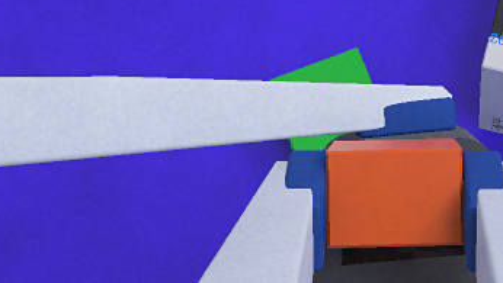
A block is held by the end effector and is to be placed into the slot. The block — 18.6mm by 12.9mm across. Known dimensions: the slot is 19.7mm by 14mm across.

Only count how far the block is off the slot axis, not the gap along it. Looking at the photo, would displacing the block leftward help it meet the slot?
No
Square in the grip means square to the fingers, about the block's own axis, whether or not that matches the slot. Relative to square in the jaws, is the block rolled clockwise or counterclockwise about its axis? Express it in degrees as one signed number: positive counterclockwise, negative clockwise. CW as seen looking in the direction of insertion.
2
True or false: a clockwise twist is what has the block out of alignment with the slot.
True
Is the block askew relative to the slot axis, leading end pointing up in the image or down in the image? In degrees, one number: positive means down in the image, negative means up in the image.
0
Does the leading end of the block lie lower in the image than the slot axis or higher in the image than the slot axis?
higher
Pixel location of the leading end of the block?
(394, 181)
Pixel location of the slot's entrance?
(400, 213)
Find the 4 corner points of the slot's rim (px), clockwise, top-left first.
(333, 173), (459, 162), (468, 254), (340, 265)
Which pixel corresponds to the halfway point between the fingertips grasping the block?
(395, 180)
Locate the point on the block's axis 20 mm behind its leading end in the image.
(394, 195)
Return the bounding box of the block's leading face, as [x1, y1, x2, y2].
[334, 138, 456, 225]
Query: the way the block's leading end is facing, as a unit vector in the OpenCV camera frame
[0.00, 0.15, 0.99]
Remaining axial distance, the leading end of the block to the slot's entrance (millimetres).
Hard to tell when looking along the axis: about 0 to 8 mm. A side view would help.
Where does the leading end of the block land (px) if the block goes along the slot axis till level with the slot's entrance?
(394, 181)
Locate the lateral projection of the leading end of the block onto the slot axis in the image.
(400, 213)
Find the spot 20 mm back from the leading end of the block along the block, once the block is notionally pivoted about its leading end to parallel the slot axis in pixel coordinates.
(394, 195)
